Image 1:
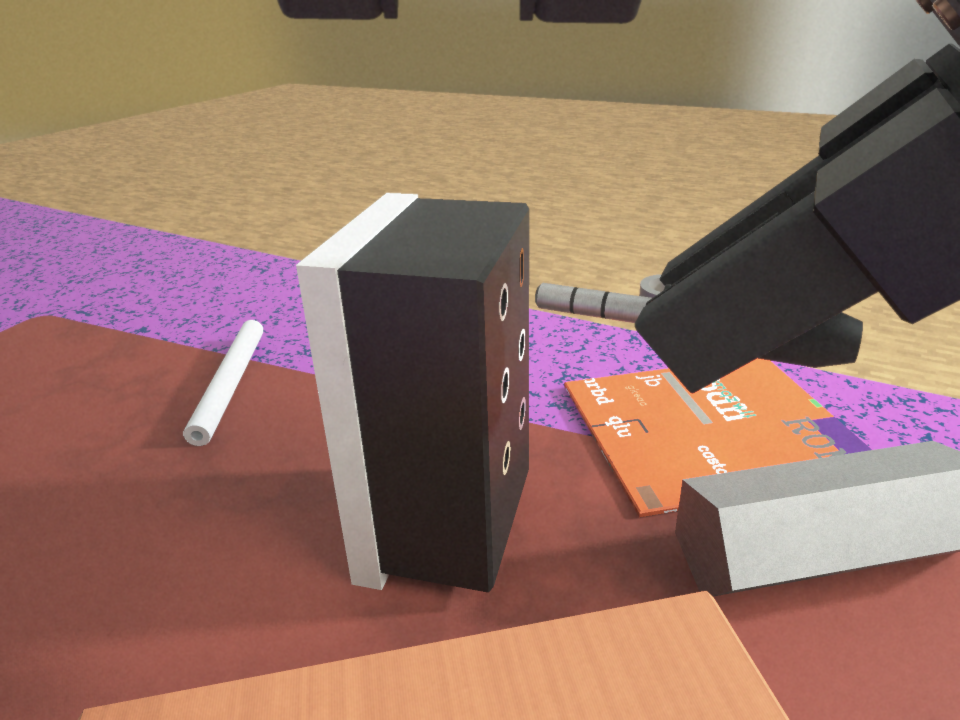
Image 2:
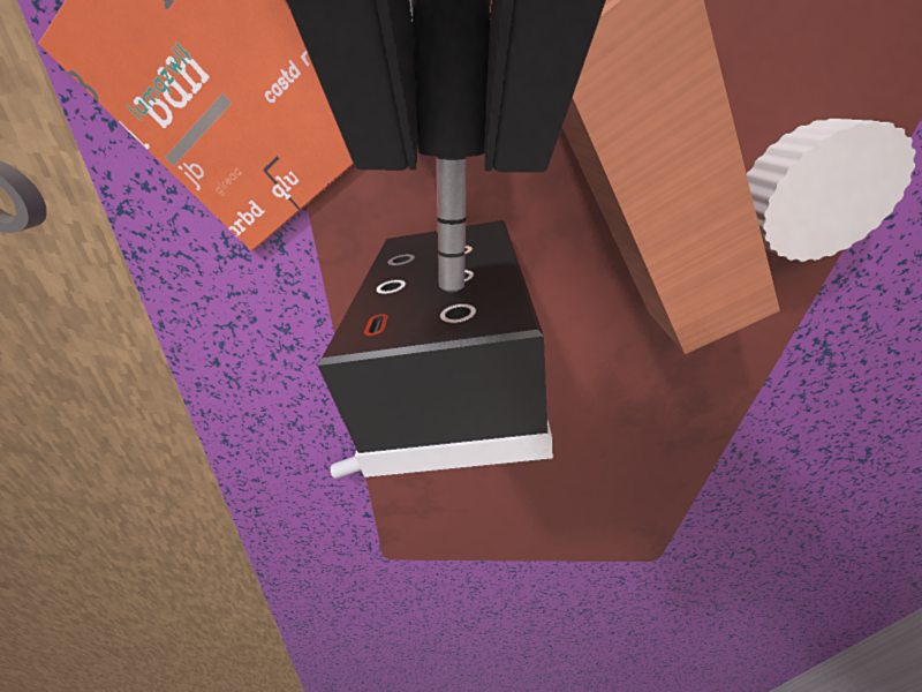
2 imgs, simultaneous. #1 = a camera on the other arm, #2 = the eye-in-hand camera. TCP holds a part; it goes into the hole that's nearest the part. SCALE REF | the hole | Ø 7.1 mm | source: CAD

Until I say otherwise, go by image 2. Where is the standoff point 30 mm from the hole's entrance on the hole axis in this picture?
(436, 195)
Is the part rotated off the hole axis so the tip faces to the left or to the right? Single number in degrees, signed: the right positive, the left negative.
-10
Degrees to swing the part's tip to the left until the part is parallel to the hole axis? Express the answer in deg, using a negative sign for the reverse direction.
-10
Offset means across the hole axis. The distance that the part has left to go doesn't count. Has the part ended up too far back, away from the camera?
No
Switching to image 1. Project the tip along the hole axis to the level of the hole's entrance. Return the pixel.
(503, 292)
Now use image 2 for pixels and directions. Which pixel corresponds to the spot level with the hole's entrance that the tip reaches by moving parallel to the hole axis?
(457, 318)
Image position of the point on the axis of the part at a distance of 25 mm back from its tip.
(451, 179)
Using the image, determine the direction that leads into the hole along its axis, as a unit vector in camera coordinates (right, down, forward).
[0.16, 0.82, 0.55]
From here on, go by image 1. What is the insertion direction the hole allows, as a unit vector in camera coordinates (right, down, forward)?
[-0.97, -0.09, 0.24]
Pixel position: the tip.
(537, 295)
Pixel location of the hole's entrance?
(503, 302)
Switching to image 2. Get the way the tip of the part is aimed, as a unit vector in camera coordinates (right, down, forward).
[-0.01, 0.83, 0.56]
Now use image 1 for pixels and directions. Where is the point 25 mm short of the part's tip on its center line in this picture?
(640, 310)
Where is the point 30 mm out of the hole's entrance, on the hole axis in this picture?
(626, 311)
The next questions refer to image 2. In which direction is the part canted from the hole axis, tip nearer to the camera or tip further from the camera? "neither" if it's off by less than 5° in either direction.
neither
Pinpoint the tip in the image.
(451, 288)
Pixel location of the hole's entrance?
(457, 313)
